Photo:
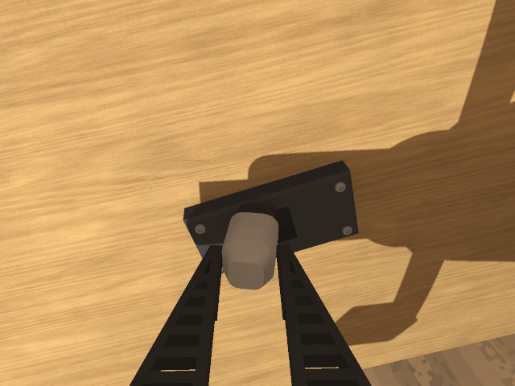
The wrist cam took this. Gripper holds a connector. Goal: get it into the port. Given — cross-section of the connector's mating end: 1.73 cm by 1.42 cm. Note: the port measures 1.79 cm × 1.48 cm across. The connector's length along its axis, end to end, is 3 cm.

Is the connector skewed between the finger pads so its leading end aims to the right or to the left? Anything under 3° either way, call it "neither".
Right
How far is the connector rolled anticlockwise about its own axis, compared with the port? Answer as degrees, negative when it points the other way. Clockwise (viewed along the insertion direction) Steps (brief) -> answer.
Across its leading end, its midline runs from (240, 216) to (274, 219)
Matched to the port, that would run from (240, 220) to (273, 216)
So it's rolled about 16° clockwise
=> -16
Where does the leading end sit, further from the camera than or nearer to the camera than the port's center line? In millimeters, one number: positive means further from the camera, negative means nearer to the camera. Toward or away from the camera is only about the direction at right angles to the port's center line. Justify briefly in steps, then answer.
Leading end at (257, 218), port at (277, 227)
Gap along the axis ≈ 2.4 mm
Pushed straight in, it lands at (256, 214)
Its miss has a component of 16.7 px nearer to the camera
Scale that way ≈ 1.87 px/mm
Offset = 16.7 / 1.87 = 8.9 mm
=> -8.9
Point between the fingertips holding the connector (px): (249, 249)
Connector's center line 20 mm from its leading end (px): (250, 253)
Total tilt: 15°
